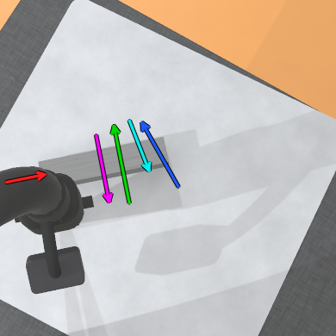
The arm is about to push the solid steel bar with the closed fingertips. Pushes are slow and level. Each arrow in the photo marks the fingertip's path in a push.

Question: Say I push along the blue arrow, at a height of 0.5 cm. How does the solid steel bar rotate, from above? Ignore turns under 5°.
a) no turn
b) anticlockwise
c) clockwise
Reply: b
